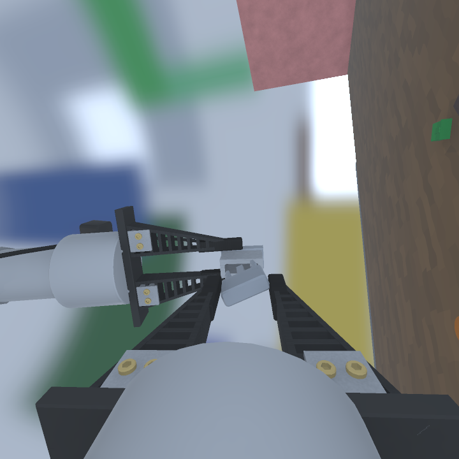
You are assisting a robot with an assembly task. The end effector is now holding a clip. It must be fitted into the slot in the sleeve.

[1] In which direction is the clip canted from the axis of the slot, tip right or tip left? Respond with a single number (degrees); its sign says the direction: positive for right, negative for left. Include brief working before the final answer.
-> Tip at (240, 269)
30 mm back along its center line: (244, 284)
If it were straight, that would be at (239, 287)
The difference has a component of 4.6 px right
At about 1.64 px/mm, that's 4.6 / 1.64 = 2.8 mm
Its tail end leans asin(2.8 / 30) = 5° that way, so its tip points left
Answer: -5

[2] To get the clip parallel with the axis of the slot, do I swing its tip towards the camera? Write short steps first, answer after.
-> If it were straight, the clip would be seen about 22° from end-on
It's seen about 17° from end-on
Its tail end leans 22 - 17 = 5° towards the camera, so its tip points away from the camera
Answer: Yes

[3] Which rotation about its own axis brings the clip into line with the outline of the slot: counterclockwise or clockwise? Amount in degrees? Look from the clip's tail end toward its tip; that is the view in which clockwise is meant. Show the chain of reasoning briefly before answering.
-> Across its tip, its midline runs from (227, 275) to (254, 263)
Matched to the slot, that would run from (226, 270) to (255, 268)
So it's rolled about 21° counterclockwise
Answer: Clockwise, 21°

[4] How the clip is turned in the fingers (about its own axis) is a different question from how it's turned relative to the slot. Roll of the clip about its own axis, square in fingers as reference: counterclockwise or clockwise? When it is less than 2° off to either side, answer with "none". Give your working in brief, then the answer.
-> Across its tip, its midline runs from (227, 275) to (254, 263)
Square in the fingers, that would run from (226, 270) to (255, 268)
So it's rolled about 21° counterclockwise
Answer: Counterclockwise

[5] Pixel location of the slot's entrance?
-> (241, 268)

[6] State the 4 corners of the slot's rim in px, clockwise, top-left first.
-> (224, 264), (258, 263), (258, 272), (225, 273)

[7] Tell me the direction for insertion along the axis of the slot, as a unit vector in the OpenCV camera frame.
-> [0.08, -0.22, 0.97]

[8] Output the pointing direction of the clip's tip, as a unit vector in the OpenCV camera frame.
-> [-0.02, -0.13, 0.99]

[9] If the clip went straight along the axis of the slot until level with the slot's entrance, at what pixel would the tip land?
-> (241, 266)

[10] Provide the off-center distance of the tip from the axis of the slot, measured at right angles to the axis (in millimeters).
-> 1.3 mm
